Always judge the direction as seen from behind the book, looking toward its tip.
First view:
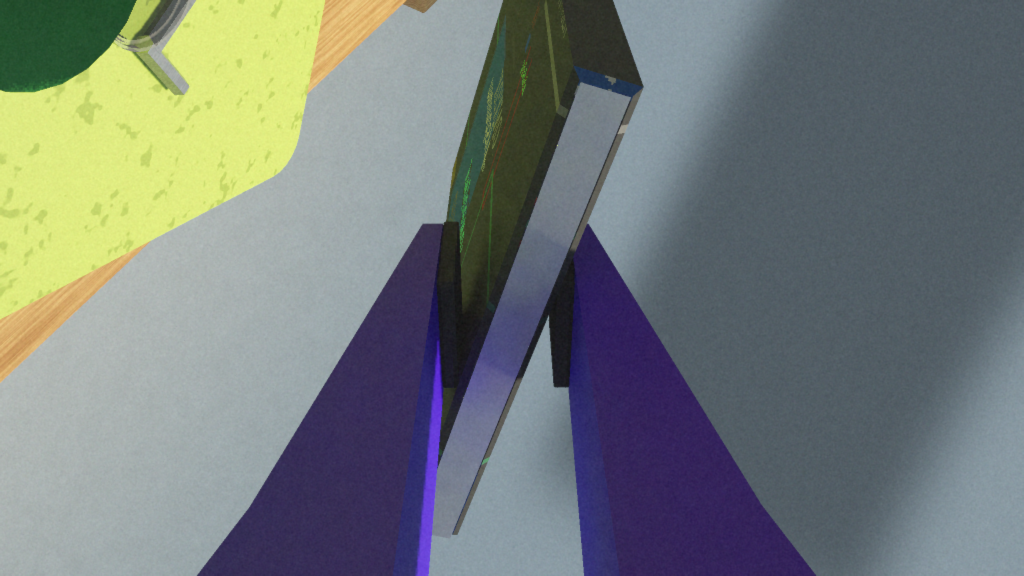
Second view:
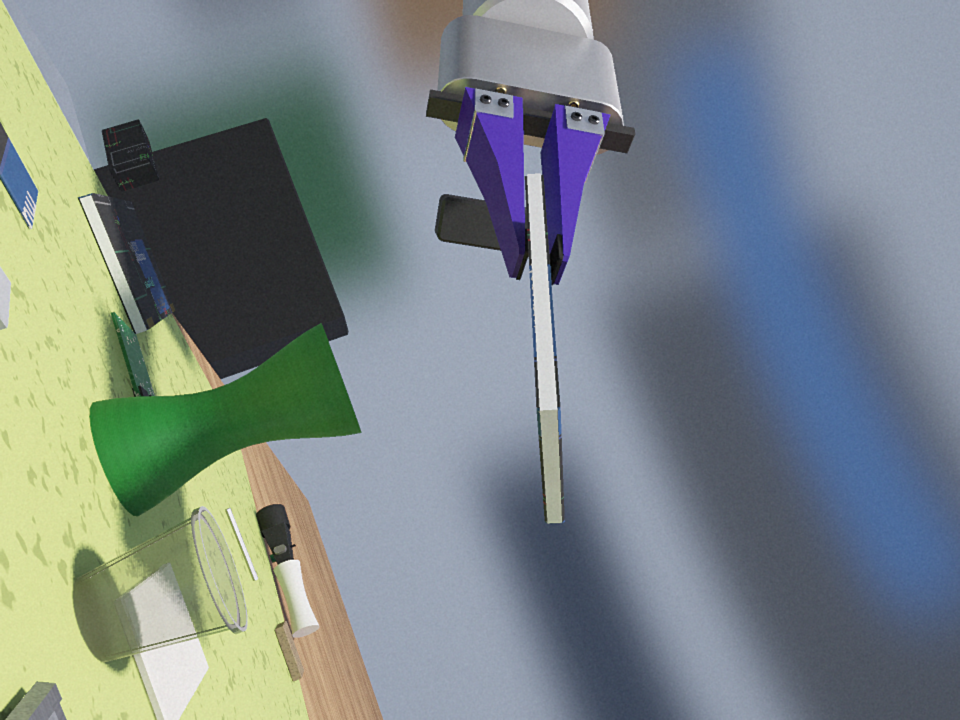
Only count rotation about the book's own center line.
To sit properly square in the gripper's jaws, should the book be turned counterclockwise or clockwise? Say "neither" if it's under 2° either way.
Counterclockwise

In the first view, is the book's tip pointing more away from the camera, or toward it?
Away
